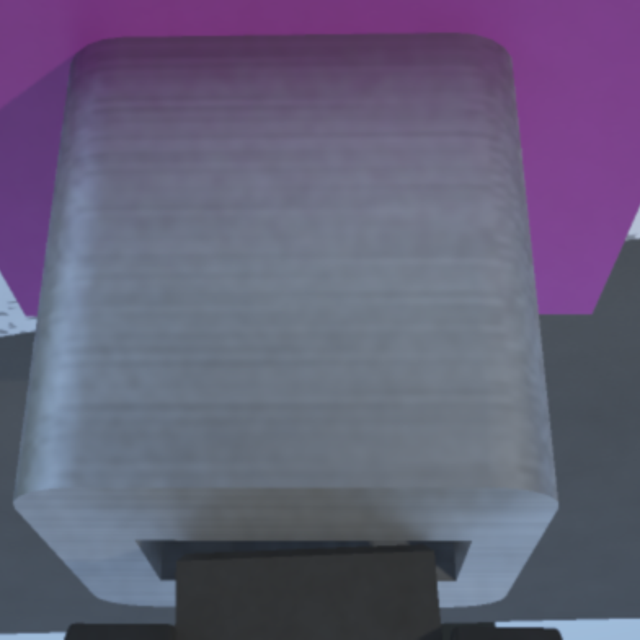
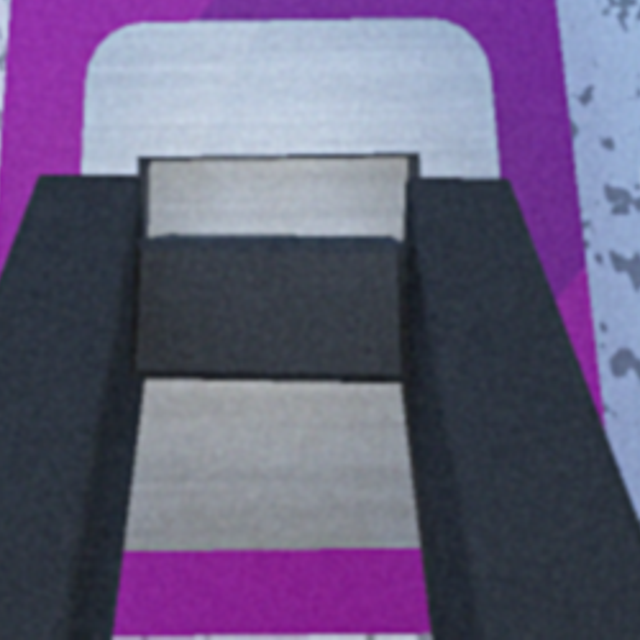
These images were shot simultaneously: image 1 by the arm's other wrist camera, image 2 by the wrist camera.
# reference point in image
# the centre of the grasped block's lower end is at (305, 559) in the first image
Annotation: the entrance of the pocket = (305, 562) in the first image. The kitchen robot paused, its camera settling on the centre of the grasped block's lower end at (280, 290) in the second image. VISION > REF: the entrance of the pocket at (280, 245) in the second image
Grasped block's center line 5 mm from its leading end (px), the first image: (307, 625)
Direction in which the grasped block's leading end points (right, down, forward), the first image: [-0.04, -0.85, 0.52]
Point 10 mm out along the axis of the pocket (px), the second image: (281, 249)
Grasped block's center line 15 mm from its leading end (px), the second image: (272, 303)
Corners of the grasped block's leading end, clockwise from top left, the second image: (178, 241), (383, 244), (386, 340), (175, 337)
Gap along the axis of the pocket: 0.6 mm
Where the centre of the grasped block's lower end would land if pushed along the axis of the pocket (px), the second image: (280, 289)
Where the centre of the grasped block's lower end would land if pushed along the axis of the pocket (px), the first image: (305, 552)
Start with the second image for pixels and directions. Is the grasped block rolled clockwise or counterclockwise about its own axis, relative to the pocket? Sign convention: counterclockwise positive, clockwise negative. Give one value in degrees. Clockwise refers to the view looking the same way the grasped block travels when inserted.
-1.3
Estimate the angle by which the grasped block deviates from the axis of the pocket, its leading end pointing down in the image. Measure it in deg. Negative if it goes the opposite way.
-0.1
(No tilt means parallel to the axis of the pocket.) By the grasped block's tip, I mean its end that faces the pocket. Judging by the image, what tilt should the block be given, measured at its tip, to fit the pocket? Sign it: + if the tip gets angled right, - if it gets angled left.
-2.6°
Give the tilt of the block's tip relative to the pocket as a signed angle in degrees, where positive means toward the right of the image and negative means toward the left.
+2.6°
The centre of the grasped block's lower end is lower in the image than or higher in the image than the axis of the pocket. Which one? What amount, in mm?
3.6 mm lower
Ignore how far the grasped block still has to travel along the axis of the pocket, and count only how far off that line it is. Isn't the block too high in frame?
No
